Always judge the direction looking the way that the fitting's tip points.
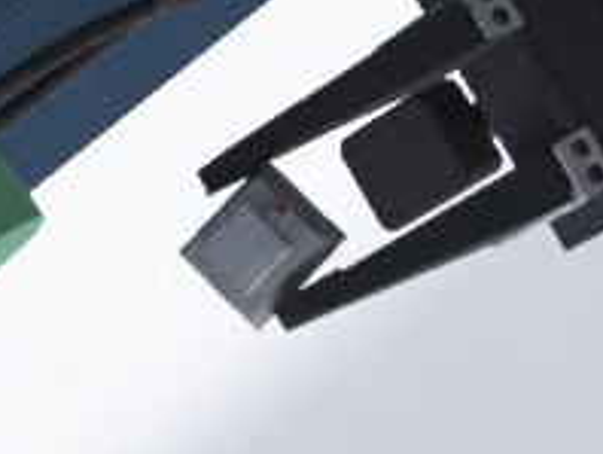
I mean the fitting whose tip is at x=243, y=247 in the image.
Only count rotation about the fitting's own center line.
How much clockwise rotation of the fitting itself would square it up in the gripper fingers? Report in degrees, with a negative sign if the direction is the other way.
-16
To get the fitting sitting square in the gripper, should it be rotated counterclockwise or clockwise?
counterclockwise
